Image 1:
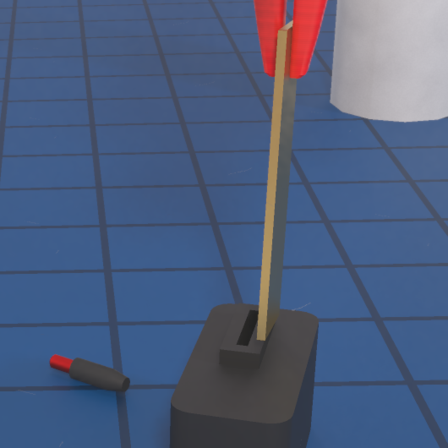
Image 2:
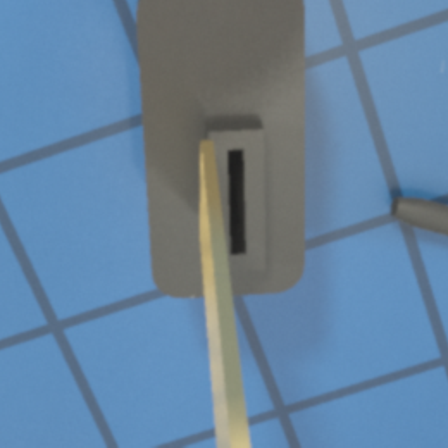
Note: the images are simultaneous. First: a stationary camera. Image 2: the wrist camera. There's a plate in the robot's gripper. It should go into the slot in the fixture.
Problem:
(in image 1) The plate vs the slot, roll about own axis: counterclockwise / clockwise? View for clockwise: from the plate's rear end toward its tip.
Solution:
clockwise

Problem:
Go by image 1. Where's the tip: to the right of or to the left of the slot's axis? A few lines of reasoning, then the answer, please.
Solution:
Tip at (268, 327), slot at (248, 327)
Gap along the axis ≈ 3.5 mm
Pushed straight in, it lands at (267, 337)
Its miss has a component of 19.3 px right
Scale that way ≈ 3.11 px/mm
Offset = 19.3 / 3.11 = 6.2 mm
Answer: right

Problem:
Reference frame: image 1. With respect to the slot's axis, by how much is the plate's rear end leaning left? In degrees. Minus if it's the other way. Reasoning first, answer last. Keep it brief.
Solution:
Tip at (268, 327)
50 mm back along its center line: (279, 176)
If it were straight, that would be at (276, 181)
The difference has a component of 2.3 px right
At about 3.29 px/mm, that's 2.3 / 3.29 = 0.7 mm
Its rear end leans asin(0.7 / 50) = 1° that way, so its tip points left
Answer: -1

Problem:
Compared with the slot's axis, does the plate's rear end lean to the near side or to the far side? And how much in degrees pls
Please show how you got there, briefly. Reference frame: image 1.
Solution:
If it were straight, the plate would be seen about 64° from end-on
It's seen about 70° from end-on
Its rear end leans 70 - 64 = 6° to the far side, so its tip points to the near side
Answer: far side, 6°

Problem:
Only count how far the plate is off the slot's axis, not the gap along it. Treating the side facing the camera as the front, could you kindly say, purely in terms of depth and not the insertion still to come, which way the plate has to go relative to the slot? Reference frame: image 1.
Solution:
Toward the back

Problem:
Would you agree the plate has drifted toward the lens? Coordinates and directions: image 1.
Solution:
Yes

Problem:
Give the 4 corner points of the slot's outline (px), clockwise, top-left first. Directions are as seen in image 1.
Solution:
(249, 309), (260, 311), (247, 346), (236, 344)

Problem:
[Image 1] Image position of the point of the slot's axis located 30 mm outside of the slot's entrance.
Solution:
(253, 243)

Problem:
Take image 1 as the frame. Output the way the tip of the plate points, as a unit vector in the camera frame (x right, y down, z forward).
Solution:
[0.00, 0.95, 0.32]

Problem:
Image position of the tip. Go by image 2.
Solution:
(206, 190)

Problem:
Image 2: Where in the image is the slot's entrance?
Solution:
(236, 203)

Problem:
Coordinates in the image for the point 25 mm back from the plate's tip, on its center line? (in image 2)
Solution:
(213, 263)

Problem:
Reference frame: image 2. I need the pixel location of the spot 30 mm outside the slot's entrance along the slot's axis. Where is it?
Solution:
(250, 278)

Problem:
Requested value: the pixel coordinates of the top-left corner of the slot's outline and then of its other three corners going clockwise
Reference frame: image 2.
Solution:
(227, 149), (243, 148), (246, 254), (230, 255)

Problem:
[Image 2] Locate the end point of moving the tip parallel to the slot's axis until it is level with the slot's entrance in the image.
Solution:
(205, 182)

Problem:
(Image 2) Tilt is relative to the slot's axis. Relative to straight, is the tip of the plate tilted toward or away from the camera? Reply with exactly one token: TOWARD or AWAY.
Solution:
TOWARD

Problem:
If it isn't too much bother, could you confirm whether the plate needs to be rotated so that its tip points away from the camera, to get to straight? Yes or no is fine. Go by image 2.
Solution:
Yes
